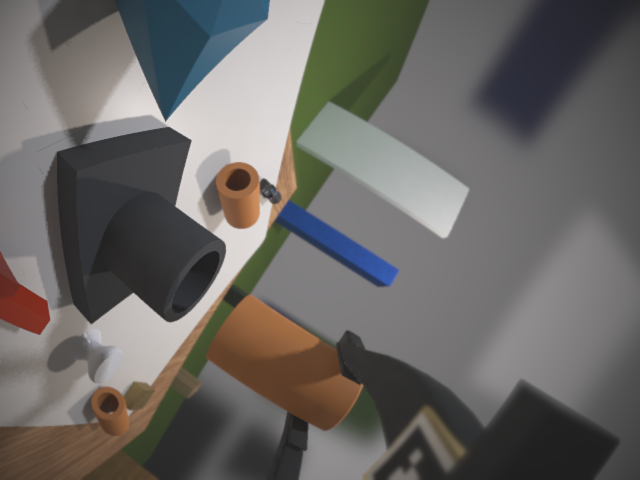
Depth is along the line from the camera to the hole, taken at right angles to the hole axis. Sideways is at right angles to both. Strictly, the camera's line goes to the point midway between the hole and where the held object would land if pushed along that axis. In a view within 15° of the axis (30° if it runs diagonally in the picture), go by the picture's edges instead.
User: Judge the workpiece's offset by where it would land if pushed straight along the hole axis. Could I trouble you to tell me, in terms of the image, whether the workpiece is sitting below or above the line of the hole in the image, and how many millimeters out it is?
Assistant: Below, 7.8 mm
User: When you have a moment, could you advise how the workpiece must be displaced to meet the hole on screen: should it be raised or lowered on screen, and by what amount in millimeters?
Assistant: Raised, 7.8 mm
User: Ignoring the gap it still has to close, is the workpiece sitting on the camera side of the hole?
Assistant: Yes
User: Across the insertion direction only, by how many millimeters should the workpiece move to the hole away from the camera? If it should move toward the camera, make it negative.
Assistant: +7.7 mm
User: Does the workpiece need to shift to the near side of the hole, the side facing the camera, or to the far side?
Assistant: far
